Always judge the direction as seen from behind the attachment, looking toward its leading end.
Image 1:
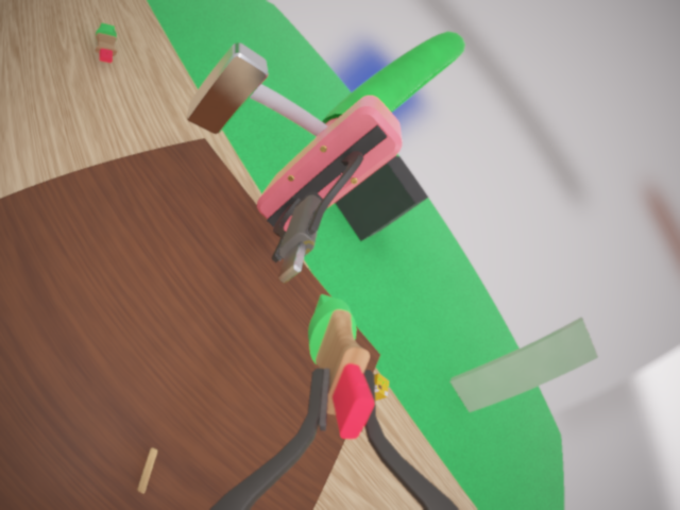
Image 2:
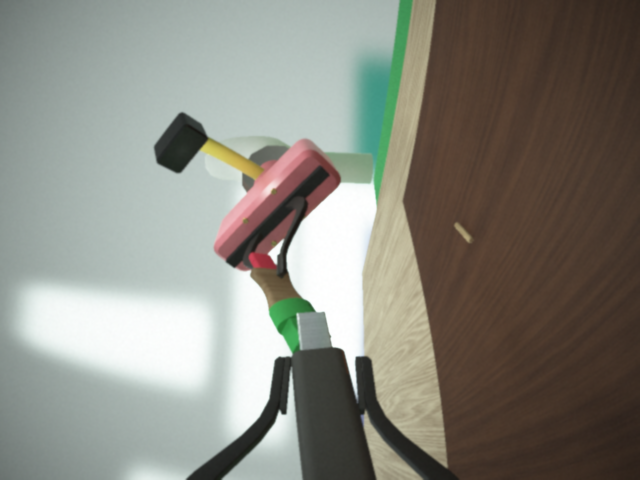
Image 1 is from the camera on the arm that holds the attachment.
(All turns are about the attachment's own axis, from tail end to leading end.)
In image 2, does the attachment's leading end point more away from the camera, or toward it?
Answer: Toward
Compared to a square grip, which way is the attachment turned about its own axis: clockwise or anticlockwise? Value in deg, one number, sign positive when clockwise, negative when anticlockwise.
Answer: 18.1
